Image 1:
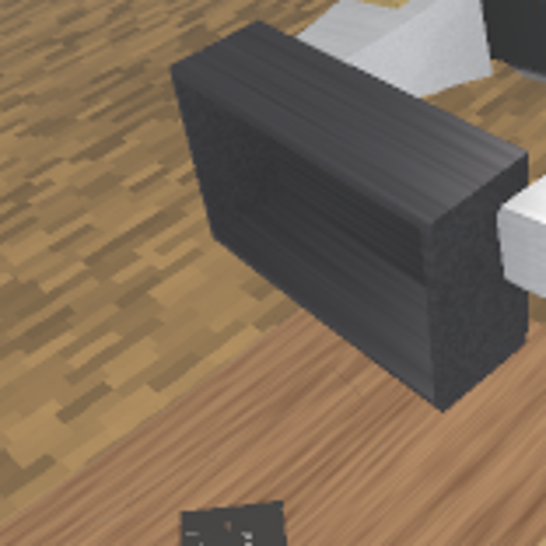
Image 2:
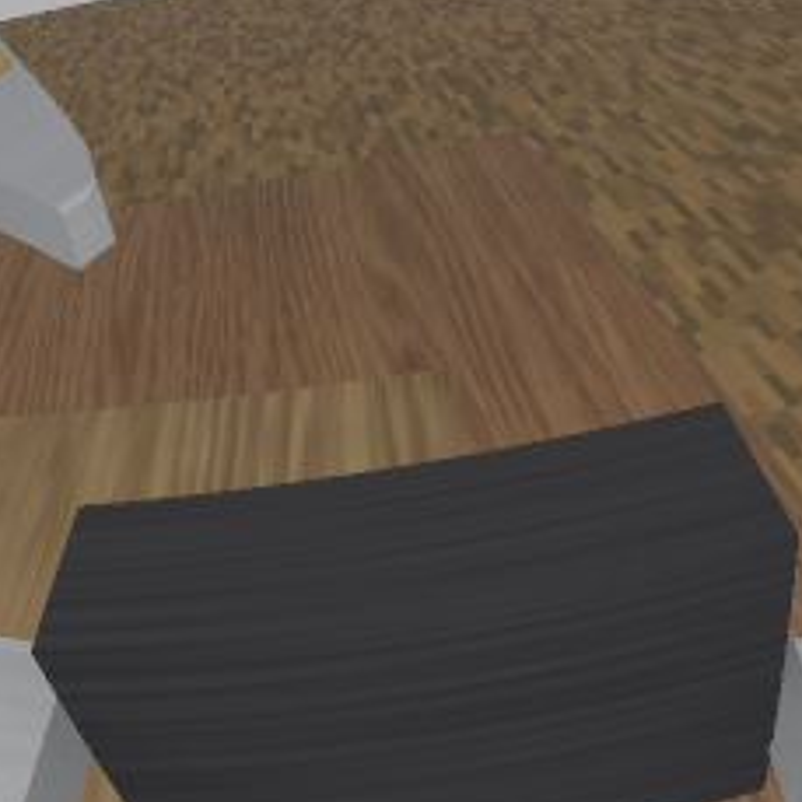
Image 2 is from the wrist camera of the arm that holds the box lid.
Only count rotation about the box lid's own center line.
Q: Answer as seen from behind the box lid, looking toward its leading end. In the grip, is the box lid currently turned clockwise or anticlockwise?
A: Anticlockwise

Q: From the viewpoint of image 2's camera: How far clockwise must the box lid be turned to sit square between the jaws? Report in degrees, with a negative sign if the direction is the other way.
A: 11
